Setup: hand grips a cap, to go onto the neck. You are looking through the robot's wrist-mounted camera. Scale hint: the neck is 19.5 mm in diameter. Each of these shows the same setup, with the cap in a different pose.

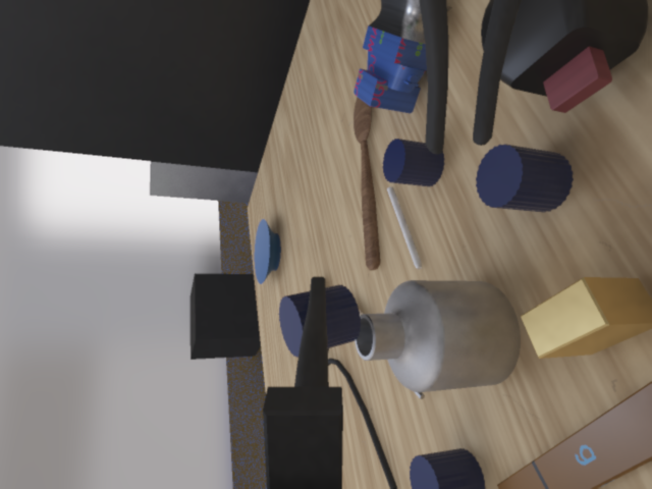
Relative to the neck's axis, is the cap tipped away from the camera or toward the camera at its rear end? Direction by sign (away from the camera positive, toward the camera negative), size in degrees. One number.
-3.2

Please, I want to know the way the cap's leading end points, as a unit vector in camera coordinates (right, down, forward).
[0.88, -0.14, 0.45]

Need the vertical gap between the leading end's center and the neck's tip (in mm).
8.2 mm

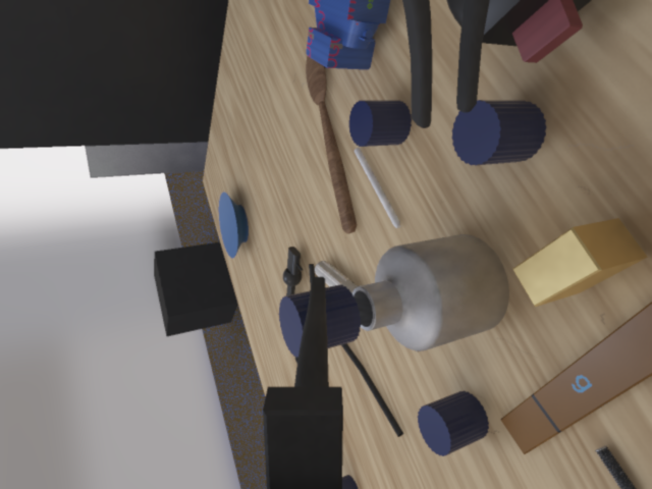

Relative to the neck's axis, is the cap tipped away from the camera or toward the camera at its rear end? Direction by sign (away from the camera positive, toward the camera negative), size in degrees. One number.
0.0

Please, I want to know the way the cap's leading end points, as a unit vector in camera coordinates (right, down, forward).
[0.88, -0.14, 0.45]

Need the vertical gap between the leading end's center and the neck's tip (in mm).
8.5 mm

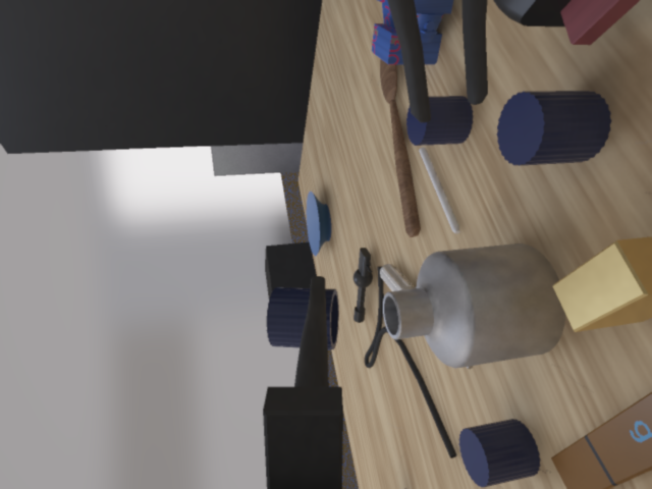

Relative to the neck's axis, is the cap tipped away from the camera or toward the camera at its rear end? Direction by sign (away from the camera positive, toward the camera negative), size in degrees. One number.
+21.4

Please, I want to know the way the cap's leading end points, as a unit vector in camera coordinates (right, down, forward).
[0.98, 0.01, -0.18]

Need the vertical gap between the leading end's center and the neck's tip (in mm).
22.5 mm

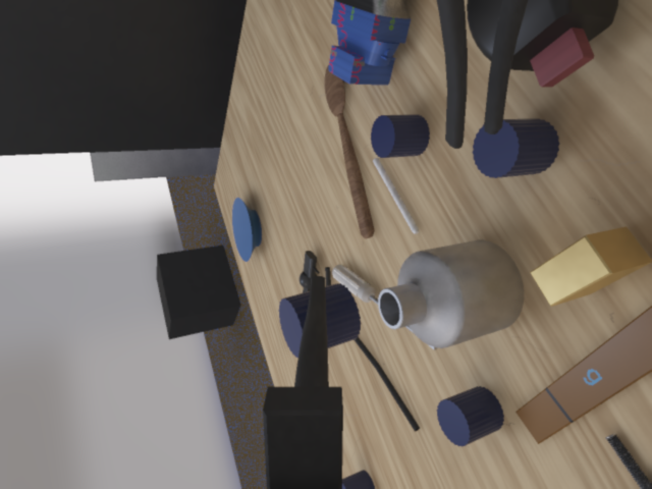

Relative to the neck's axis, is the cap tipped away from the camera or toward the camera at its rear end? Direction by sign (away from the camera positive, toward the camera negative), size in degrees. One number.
+1.7

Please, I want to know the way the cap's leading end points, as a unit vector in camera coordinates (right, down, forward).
[0.88, -0.20, 0.43]

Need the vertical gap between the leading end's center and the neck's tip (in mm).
27.9 mm

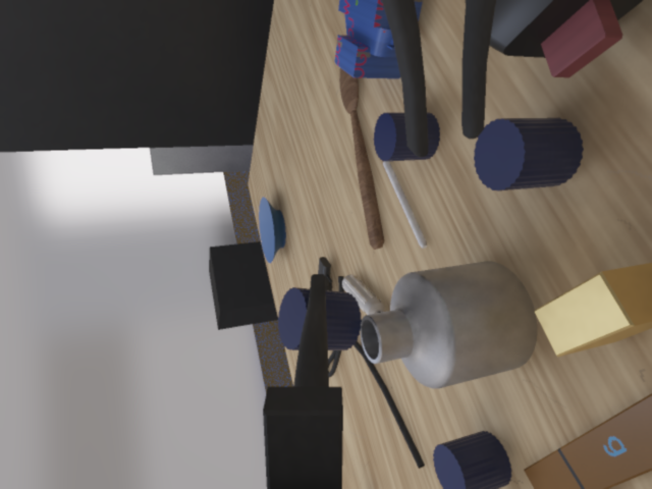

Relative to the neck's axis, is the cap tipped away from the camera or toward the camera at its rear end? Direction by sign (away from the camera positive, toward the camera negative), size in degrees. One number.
-14.6

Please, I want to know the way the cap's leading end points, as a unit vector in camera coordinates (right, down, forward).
[0.85, 0.14, 0.51]

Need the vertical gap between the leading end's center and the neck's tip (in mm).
5.3 mm

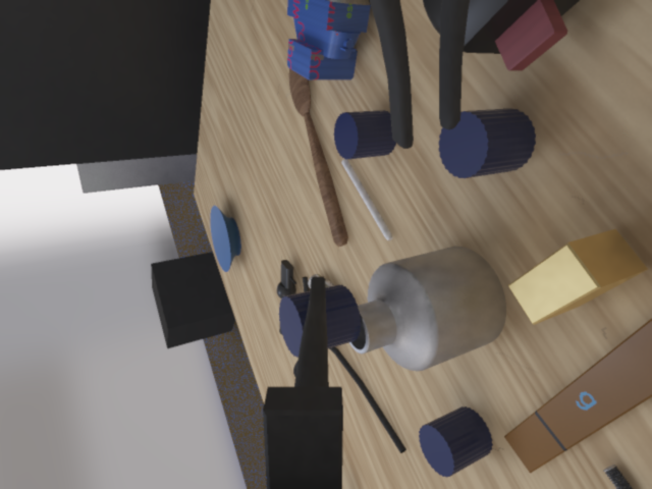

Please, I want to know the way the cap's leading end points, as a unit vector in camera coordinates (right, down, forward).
[0.88, -0.14, 0.45]

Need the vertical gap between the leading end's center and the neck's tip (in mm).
0.6 mm

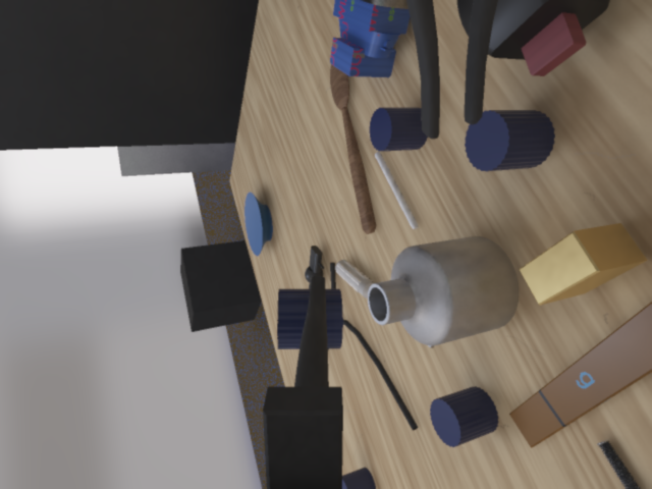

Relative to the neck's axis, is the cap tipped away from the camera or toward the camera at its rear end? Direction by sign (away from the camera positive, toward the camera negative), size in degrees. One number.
+17.7

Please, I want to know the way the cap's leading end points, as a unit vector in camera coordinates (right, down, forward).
[1.00, 0.01, 0.07]

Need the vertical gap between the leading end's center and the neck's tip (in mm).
25.0 mm

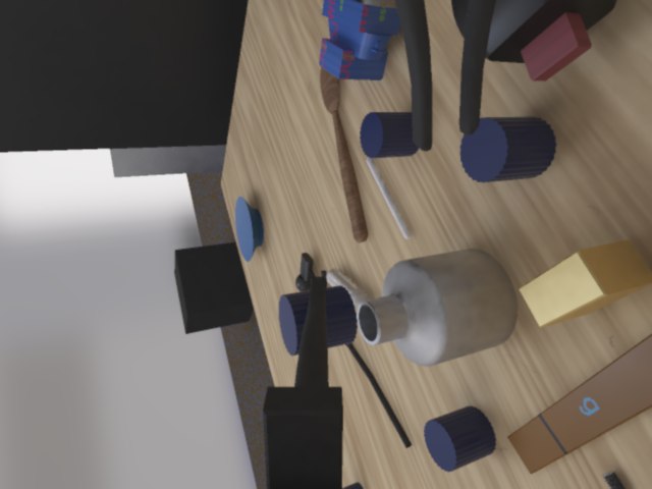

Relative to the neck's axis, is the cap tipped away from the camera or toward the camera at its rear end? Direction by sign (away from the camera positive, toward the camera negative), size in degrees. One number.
+2.4

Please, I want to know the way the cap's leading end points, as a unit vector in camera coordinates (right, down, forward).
[0.92, -0.11, 0.37]

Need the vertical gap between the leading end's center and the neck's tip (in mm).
10.8 mm
